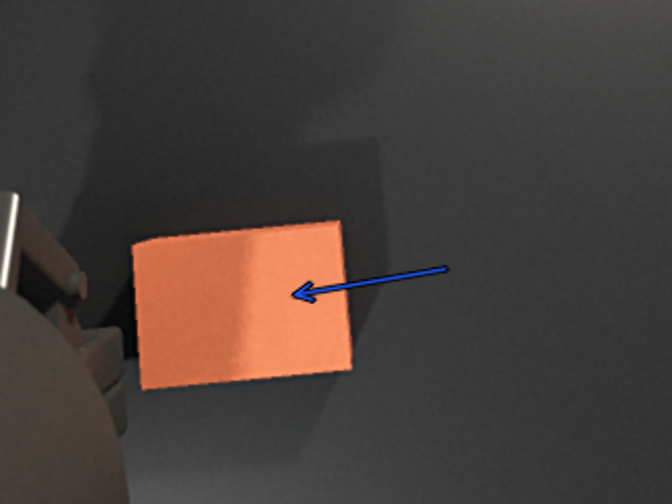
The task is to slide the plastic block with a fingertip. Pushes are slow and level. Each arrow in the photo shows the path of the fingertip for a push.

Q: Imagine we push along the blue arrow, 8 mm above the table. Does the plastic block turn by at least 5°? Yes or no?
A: No

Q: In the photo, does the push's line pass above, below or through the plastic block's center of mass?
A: Through it

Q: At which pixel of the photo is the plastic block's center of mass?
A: (246, 300)

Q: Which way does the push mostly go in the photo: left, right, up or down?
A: left

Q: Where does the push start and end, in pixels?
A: From (445, 269) to (295, 294)
